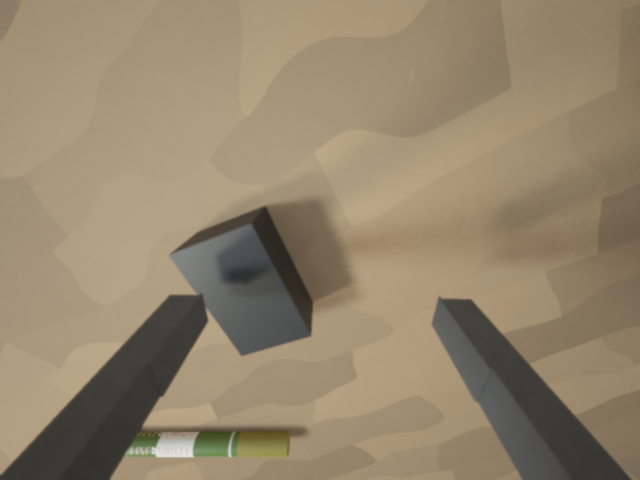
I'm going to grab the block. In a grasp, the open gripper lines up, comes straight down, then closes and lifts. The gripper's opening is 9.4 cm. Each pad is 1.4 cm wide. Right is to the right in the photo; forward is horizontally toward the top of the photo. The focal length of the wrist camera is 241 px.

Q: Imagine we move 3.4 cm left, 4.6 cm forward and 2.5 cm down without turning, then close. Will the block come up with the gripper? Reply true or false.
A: false
